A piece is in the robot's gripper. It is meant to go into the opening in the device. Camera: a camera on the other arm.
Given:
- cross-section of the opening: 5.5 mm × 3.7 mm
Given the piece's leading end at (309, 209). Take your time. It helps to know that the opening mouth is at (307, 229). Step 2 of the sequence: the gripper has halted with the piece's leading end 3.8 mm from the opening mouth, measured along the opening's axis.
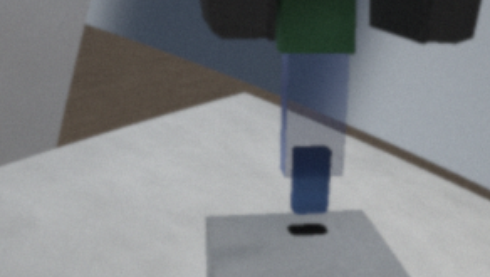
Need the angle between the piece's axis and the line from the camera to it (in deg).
66

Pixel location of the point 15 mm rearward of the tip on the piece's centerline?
(314, 95)

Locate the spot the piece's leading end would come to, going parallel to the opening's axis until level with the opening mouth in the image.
(307, 235)

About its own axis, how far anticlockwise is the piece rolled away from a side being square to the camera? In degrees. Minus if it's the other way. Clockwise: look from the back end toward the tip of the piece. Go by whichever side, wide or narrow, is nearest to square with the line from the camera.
14

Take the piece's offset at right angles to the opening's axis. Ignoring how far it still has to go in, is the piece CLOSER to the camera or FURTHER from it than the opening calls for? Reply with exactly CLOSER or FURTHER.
CLOSER

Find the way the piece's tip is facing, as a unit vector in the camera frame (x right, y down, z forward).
[0.03, 0.91, 0.41]

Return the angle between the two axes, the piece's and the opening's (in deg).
0

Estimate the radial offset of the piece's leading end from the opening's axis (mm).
1.9
